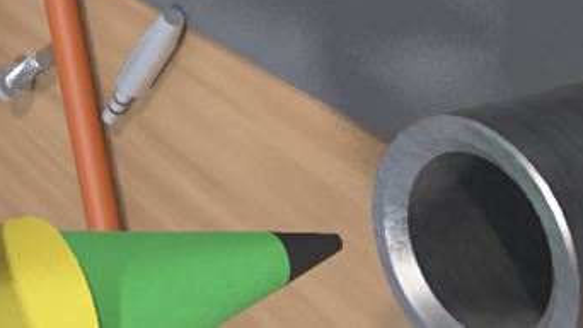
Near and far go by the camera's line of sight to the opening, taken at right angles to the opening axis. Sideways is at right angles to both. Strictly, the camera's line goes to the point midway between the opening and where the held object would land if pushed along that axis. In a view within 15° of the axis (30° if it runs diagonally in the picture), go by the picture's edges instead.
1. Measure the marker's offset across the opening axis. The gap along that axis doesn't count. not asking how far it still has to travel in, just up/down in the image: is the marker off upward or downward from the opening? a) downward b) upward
b
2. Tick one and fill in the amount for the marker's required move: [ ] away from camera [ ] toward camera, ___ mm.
Toward camera, 5 mm
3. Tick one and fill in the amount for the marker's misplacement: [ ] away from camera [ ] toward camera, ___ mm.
Away from camera, 5 mm
